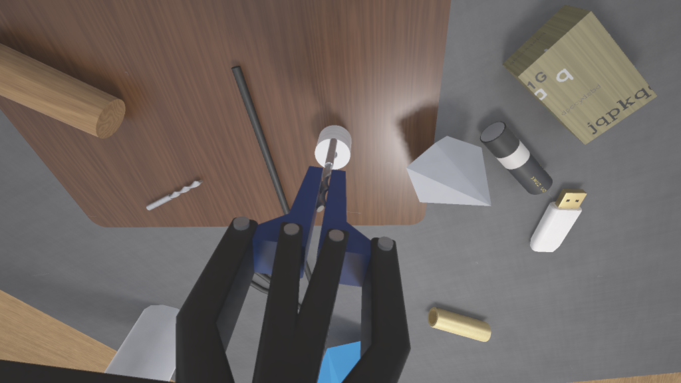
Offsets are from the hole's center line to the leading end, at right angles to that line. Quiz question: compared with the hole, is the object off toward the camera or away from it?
Toward it
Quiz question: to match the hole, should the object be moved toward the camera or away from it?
Away from it
